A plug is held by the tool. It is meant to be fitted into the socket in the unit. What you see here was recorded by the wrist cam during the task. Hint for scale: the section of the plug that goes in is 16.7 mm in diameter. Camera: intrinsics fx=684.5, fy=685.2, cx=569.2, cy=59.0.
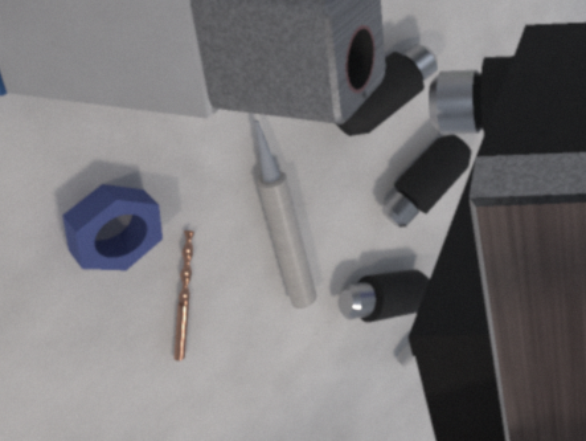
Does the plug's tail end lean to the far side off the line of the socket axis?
yes
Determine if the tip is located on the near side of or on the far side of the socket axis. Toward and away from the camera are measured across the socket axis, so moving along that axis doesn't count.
near side
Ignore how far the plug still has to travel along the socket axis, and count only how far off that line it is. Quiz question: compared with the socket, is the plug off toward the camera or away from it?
Toward it
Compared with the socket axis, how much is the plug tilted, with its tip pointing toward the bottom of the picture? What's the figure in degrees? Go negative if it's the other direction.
9
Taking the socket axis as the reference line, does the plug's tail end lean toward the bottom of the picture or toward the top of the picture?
up
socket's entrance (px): (360, 59)
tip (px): (433, 103)
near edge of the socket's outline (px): (347, 56)
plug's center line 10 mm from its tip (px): (471, 101)
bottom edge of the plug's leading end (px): (433, 125)
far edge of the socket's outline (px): (372, 61)
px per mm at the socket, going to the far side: 1.5
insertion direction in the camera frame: [-0.99, -0.11, 0.11]
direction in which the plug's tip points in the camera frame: [-1.00, 0.04, 0.00]
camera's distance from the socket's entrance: 20.2 cm
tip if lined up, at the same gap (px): (450, 69)
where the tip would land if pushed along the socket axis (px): (338, 91)
